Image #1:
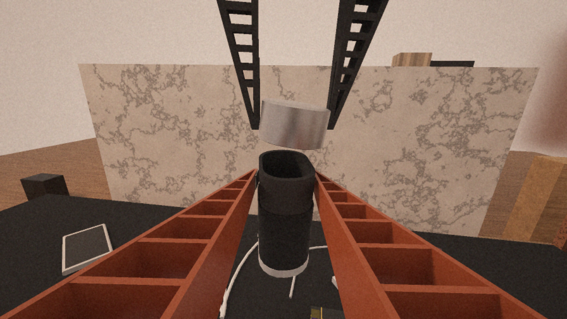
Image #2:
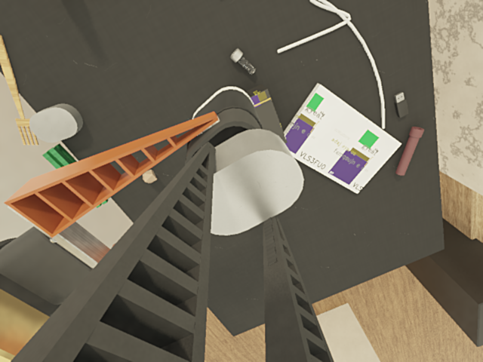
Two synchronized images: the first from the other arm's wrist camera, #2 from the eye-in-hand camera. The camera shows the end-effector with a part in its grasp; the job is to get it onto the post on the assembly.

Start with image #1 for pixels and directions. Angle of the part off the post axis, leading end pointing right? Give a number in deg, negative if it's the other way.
-7
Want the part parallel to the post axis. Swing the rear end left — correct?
yes
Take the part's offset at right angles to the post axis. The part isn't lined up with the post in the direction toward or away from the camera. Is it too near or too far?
Too far
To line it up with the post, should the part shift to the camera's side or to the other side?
the camera's side
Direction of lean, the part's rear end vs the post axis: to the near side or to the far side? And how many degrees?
3 deg to the far side
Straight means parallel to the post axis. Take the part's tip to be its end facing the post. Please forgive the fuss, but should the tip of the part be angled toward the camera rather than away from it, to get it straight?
No
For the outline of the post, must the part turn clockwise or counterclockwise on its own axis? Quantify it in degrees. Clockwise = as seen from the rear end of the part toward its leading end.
11 deg counterclockwise
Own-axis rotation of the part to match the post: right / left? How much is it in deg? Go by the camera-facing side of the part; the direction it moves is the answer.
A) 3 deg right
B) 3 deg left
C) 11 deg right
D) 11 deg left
C
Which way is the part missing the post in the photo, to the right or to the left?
It's missing it to the right.
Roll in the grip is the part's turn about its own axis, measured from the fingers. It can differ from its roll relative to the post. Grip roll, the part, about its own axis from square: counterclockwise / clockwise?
clockwise
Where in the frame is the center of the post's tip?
[285, 162]
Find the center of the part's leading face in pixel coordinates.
[290, 136]
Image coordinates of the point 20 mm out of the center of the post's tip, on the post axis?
[286, 134]
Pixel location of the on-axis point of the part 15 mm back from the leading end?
[294, 114]
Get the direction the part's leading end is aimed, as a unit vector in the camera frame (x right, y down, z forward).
[-0.15, 0.93, 0.33]
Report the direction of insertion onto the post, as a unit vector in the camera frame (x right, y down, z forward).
[-0.03, 0.93, 0.38]
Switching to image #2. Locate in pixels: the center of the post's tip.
[225, 159]
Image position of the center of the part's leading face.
[238, 172]
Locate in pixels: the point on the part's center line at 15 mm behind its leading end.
[243, 188]
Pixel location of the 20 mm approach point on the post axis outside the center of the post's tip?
[226, 176]
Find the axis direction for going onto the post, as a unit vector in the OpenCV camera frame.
[-0.08, -0.53, 0.85]
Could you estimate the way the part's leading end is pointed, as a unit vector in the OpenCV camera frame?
[-0.18, -0.58, 0.79]
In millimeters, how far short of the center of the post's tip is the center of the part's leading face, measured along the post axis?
17 mm
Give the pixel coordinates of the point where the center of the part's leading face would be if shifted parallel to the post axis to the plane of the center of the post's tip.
[236, 158]
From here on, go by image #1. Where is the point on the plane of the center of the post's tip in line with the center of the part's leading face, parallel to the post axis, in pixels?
[289, 159]
